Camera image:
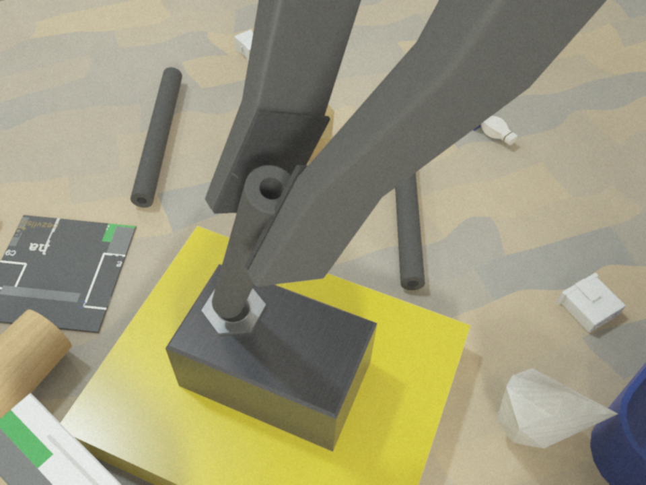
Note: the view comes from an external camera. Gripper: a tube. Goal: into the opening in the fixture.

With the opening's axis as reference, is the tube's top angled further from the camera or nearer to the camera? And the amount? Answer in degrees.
19° nearer

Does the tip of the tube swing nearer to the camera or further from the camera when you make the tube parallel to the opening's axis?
nearer

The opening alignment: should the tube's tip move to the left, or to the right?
right

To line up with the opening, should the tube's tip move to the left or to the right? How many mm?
1.8 mm right

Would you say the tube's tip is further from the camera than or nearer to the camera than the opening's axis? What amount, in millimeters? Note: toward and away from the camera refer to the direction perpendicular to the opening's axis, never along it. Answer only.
2.8 mm nearer

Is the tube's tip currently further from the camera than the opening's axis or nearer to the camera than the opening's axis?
nearer

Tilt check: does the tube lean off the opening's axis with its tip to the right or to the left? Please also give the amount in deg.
8° left

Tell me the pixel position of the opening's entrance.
(233,307)

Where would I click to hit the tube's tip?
(227,302)

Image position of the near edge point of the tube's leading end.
(229,318)

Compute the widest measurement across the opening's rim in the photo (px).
32

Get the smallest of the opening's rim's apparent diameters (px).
27

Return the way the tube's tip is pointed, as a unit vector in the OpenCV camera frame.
[-0.23, 0.33, 0.92]

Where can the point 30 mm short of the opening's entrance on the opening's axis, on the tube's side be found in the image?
(226,262)

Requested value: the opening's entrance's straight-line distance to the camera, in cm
25.5 cm

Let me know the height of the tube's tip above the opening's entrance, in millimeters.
8.7

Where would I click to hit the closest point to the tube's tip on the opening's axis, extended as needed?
(231,295)

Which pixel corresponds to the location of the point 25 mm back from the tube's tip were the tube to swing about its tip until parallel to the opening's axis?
(221,263)

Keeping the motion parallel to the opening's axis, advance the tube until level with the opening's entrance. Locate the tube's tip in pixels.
(230,314)
